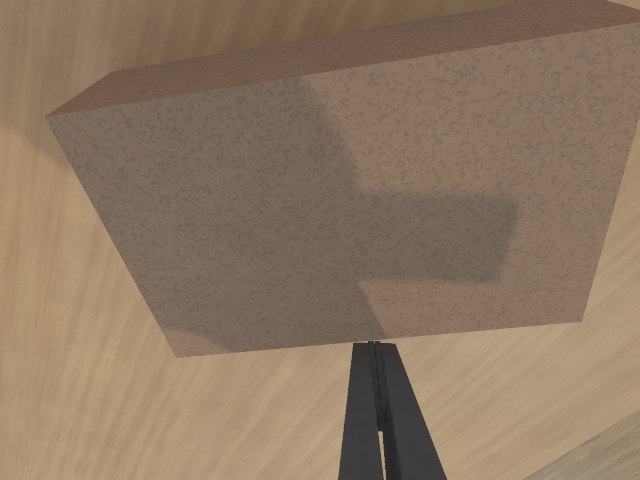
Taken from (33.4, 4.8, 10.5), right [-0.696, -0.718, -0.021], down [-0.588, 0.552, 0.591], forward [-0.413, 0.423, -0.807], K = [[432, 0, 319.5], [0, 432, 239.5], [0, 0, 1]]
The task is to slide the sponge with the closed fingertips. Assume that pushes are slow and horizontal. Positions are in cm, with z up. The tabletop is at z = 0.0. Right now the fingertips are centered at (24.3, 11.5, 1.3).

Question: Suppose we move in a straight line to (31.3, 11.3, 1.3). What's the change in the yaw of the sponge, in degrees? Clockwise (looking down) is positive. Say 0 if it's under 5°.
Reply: 35

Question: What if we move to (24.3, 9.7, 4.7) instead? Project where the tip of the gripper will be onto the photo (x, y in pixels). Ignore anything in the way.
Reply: (442, 430)
